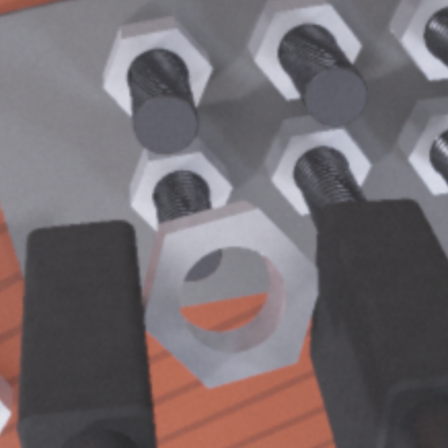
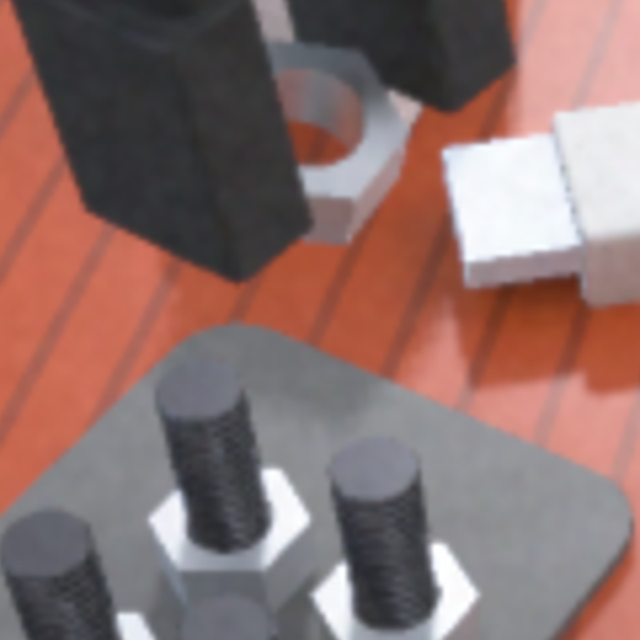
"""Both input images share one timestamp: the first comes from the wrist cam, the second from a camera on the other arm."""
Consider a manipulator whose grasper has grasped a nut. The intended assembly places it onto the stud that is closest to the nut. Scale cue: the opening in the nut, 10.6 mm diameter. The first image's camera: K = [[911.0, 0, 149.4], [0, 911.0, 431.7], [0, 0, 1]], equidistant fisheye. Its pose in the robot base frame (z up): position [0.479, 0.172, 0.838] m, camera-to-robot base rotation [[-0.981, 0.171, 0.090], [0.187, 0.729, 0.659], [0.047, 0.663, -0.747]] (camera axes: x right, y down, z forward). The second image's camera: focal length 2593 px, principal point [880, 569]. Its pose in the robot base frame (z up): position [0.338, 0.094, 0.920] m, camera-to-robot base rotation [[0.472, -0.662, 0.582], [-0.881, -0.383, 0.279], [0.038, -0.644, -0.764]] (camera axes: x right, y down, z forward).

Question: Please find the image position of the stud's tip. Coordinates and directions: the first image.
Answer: [166, 125]

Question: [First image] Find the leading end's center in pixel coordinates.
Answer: [220, 283]

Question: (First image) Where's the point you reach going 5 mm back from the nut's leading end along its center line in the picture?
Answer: [228, 292]

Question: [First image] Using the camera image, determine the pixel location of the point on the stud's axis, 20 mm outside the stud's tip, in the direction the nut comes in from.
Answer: [175, 184]

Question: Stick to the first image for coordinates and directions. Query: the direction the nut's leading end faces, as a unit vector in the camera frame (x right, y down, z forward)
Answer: [-0.07, -0.35, 0.93]

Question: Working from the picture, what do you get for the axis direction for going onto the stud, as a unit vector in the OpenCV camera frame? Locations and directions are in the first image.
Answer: [-0.05, -0.66, 0.75]

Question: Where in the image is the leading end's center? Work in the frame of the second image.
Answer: [297, 168]

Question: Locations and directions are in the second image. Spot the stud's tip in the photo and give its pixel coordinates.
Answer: [373, 467]

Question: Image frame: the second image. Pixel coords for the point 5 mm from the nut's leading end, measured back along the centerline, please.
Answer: [303, 139]

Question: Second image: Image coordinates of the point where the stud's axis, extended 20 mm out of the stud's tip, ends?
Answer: [351, 334]

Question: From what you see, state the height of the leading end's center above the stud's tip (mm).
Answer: 44.2 mm

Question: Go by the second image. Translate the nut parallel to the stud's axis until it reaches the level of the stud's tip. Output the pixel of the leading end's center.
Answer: [353, 483]

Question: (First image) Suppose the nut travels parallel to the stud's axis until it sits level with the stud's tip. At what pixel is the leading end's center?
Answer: [187, 125]

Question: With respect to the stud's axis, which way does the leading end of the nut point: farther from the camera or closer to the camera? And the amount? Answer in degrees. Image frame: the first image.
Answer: Farther, 21°

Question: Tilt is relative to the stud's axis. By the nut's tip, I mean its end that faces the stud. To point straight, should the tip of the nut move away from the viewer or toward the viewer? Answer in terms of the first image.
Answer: toward

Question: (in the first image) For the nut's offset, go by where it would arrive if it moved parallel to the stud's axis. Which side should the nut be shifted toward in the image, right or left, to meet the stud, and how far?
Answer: Left, 3.0 mm

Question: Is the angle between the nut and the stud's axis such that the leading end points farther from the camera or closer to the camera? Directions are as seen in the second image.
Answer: Farther
